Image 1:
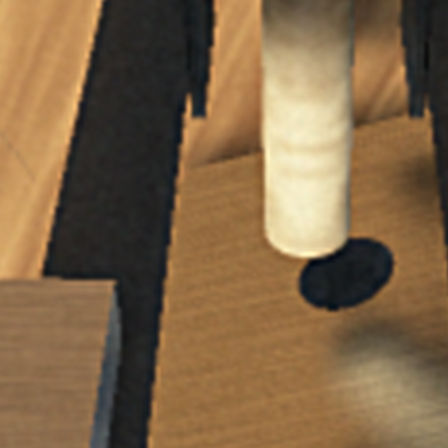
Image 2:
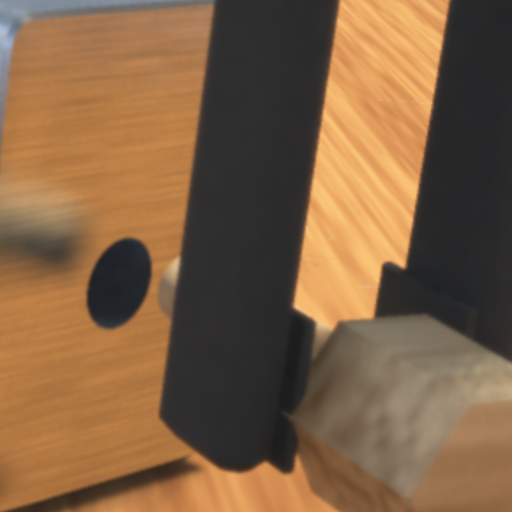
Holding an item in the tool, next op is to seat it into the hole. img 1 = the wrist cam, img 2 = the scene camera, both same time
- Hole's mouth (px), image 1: (345,273)
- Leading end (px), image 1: (307,235)
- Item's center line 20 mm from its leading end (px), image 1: (307,107)
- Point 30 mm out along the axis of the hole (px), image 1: (271,100)
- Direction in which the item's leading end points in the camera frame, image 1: [0.00, 0.86, 0.51]
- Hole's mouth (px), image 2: (119,283)
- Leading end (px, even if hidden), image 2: (186,285)
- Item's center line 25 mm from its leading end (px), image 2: (287,350)
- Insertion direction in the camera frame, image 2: [-0.71, -0.26, 0.65]
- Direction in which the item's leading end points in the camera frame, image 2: [-0.46, -0.31, 0.83]
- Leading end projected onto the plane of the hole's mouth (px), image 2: (130,264)
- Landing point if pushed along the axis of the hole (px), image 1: (332,290)
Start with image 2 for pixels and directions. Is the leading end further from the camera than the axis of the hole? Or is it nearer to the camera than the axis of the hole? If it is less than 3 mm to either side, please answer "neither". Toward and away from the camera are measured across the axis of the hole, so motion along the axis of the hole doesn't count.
neither
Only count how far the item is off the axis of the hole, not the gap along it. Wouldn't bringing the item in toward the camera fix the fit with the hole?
Yes
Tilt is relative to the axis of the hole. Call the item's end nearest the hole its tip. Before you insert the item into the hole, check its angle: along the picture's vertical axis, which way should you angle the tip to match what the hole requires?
Down
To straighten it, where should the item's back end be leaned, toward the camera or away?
It should be leaned away from the camera.
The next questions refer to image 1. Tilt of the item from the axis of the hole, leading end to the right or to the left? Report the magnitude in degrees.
18° left
